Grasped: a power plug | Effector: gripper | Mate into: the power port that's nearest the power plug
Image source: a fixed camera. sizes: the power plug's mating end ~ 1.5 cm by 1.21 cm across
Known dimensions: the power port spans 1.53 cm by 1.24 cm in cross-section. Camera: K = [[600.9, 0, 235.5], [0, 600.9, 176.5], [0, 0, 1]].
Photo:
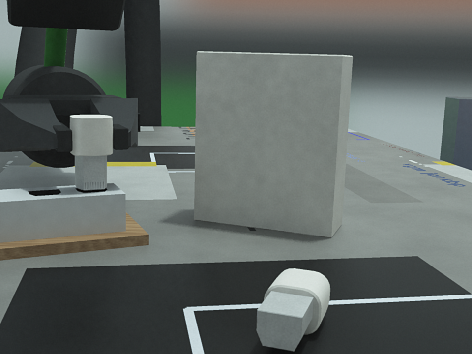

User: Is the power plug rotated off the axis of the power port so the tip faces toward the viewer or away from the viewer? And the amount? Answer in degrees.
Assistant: 0 degrees
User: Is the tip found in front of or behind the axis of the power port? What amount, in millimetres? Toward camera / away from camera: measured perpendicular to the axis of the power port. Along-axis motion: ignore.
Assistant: Unclear from this view: probably between 6.0 mm in front and 5.0 mm behind. A closer look or another angle would help.
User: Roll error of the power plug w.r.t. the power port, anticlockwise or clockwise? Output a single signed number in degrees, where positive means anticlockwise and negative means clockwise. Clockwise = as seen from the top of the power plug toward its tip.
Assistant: 0
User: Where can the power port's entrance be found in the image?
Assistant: (92, 189)
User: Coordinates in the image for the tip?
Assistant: (91, 187)
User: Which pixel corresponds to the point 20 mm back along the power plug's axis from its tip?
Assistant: (91, 149)
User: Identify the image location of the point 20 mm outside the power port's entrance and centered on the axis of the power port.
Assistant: (91, 151)
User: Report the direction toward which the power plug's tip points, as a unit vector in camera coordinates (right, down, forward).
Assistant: [-0.04, 0.98, 0.19]
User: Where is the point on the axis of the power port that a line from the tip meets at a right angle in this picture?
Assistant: (92, 187)
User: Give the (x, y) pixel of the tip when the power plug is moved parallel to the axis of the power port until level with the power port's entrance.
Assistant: (92, 189)
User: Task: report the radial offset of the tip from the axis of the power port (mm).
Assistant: 0.1
